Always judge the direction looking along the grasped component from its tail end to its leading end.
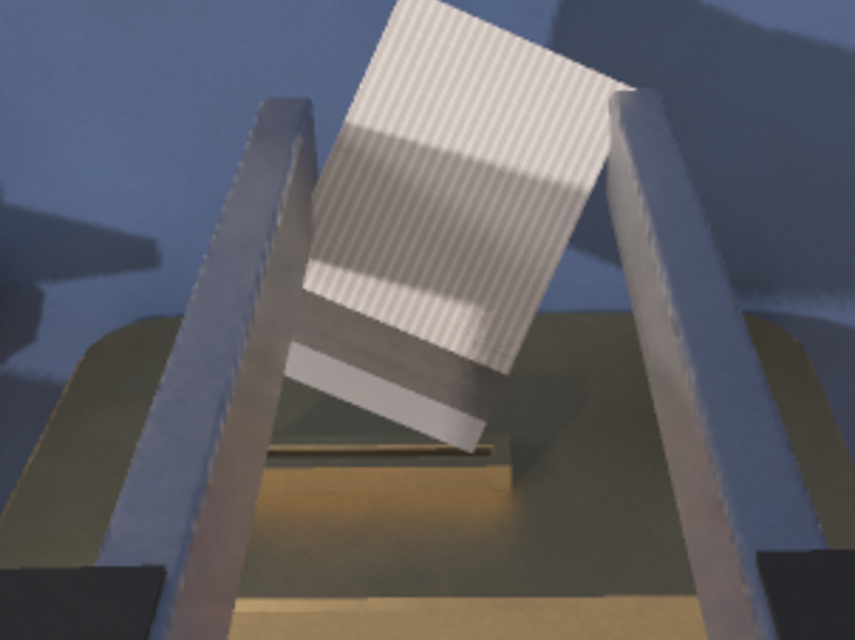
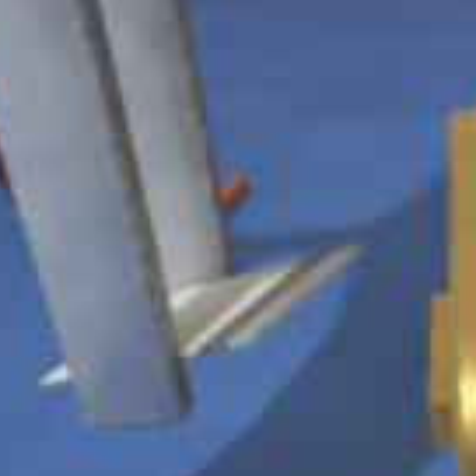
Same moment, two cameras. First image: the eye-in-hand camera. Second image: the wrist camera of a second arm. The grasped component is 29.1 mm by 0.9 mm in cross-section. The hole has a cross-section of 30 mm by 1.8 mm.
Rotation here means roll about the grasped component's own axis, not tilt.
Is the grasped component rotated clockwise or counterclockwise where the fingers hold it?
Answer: counterclockwise
